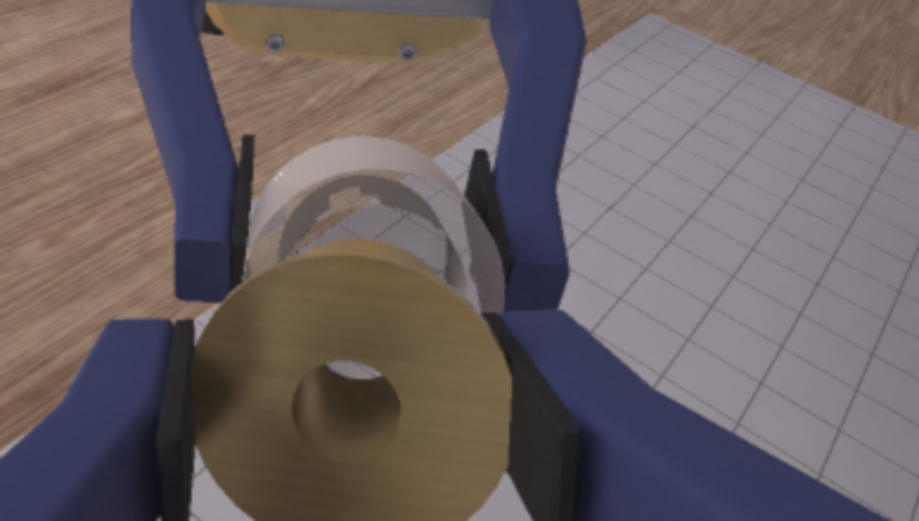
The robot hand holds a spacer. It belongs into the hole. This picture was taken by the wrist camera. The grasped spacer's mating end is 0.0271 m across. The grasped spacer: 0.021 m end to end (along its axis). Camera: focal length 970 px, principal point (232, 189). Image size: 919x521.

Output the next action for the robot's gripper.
Swing the spacer's rear end 8° right, pivoting on its leading end. Shift the spacer 3.0 mm right and 1.1 mm away from the camera. Then guide it straight in.
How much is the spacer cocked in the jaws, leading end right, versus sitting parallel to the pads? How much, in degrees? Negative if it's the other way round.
11
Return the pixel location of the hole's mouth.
(372, 296)
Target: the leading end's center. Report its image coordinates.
(359, 336)
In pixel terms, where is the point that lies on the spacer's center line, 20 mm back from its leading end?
(347, 406)
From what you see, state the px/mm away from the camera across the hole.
6.4
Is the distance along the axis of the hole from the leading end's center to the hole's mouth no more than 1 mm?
no
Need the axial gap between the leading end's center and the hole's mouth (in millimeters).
16.3 mm
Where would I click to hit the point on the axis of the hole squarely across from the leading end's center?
(383, 339)
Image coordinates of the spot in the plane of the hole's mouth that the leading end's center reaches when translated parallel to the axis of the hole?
(351, 293)
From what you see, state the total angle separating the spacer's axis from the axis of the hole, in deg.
8°
